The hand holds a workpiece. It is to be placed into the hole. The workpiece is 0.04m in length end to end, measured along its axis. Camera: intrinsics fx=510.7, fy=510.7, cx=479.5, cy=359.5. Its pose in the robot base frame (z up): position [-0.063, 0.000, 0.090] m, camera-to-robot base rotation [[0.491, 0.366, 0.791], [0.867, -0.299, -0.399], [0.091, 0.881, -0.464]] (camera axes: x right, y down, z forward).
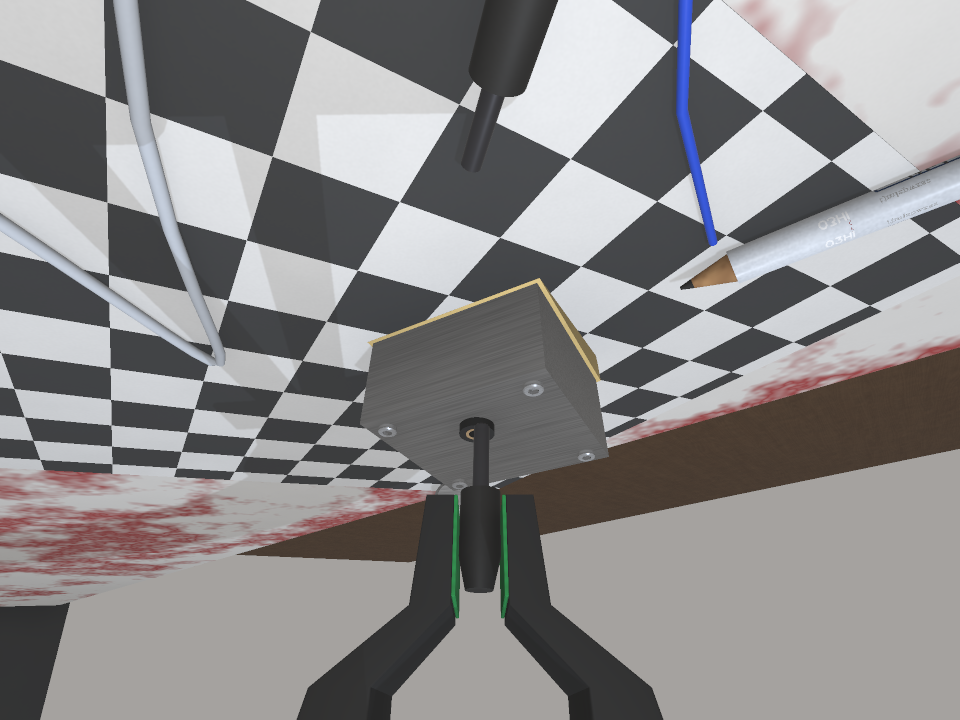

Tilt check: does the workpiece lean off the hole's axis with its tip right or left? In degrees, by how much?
0.9° right

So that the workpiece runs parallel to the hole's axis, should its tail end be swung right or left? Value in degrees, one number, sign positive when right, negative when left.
0.9

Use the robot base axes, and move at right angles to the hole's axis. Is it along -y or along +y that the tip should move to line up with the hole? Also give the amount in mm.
5 mm -y

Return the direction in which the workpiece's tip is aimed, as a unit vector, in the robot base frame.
[0.15, 0.04, -0.99]

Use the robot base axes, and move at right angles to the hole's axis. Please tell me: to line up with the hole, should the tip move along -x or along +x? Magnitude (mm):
6 mm +x

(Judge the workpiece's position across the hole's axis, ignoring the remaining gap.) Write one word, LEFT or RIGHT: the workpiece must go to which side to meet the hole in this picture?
LEFT

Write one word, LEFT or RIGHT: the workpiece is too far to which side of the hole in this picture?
RIGHT

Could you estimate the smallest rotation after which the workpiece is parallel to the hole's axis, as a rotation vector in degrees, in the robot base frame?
[-2, -3, 0]

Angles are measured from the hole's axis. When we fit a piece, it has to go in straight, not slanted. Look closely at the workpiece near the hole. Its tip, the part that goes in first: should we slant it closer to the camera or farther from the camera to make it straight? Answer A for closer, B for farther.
B

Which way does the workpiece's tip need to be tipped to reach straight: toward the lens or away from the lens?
Away from the lens, by 3.5°.

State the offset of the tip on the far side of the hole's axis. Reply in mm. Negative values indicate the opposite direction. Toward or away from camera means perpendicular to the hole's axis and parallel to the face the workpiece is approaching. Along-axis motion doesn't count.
-8

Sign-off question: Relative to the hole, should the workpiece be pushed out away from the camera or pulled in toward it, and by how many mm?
Out away from the camera, 8 mm
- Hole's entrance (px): (476, 434)
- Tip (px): (481, 425)
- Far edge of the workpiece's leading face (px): (481, 427)
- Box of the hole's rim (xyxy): [468, 430, 485, 438]
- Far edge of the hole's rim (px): (476, 438)
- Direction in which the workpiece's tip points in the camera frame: [0.02, -0.83, 0.56]
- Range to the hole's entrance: 14.1 cm
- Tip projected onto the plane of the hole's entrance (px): (481, 419)
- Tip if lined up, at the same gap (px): (476, 439)
